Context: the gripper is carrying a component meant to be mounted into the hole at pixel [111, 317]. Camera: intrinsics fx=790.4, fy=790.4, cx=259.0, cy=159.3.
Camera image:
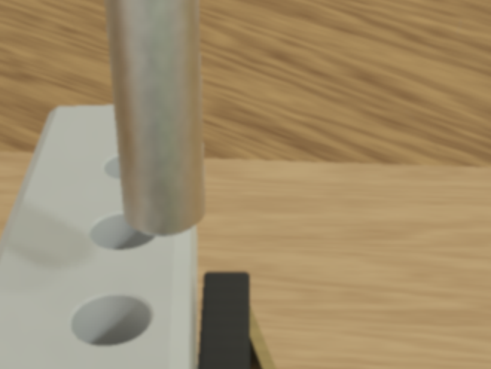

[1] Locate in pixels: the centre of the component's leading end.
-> [165, 218]

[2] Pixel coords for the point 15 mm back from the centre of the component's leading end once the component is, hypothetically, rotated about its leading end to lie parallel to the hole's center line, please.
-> [156, 83]

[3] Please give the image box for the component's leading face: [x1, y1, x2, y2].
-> [132, 201, 197, 236]

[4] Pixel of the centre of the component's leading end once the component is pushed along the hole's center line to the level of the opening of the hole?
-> [170, 309]

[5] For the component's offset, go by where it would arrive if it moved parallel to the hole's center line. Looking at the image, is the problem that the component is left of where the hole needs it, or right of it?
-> It's right of it.

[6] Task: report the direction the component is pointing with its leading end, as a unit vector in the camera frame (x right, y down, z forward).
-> [0.00, 0.88, 0.47]
